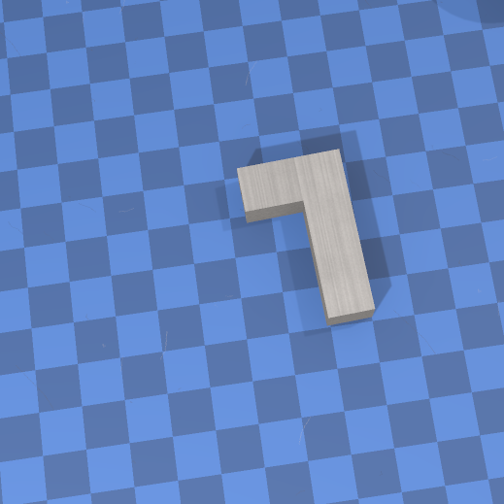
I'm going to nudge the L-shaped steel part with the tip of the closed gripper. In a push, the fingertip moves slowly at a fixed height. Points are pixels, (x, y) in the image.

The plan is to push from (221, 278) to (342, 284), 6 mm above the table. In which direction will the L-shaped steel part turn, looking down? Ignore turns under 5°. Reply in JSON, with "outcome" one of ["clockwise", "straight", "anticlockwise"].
{"outcome": "anticlockwise"}
